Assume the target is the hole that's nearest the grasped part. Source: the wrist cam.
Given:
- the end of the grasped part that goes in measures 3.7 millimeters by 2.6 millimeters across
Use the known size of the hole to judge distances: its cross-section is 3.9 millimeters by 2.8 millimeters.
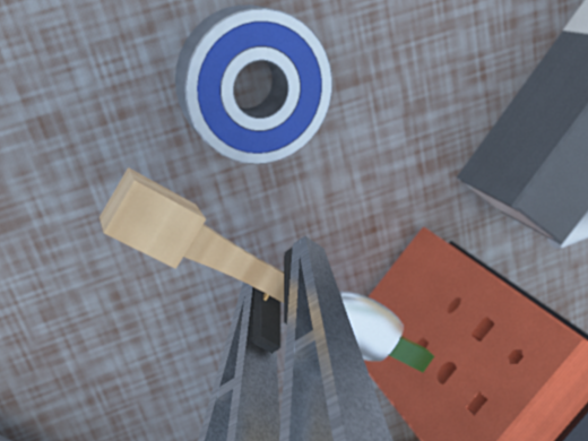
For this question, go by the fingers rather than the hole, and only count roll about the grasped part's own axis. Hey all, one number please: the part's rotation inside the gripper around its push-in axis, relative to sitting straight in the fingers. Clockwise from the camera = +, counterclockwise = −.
-32°
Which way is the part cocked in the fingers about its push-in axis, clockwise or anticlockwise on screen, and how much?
anticlockwise, 32°
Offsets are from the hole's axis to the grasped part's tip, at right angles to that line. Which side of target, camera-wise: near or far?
Far.
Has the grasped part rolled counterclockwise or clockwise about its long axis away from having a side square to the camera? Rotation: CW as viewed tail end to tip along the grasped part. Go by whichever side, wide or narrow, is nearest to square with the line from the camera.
clockwise
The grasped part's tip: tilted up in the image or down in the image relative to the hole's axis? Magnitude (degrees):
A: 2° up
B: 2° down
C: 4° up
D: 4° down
C
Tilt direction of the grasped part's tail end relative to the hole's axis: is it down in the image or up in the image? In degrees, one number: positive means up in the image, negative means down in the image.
-4
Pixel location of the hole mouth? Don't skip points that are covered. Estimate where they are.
[476, 403]
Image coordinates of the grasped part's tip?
[425, 361]
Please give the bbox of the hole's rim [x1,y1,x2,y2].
[465, 391, 487, 415]
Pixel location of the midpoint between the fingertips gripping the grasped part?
[282, 264]
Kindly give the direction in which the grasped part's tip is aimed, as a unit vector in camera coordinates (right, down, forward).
[0.79, 0.42, 0.45]
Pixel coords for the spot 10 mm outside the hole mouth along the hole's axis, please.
[441, 381]
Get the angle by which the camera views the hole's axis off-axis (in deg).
45°
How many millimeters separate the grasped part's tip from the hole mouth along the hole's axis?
12.7 mm
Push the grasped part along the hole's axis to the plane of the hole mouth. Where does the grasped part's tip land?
[470, 389]
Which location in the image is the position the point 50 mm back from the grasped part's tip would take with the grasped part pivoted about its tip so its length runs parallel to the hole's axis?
[204, 218]
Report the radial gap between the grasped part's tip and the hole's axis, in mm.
3.5 mm
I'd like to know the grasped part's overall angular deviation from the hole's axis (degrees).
4°
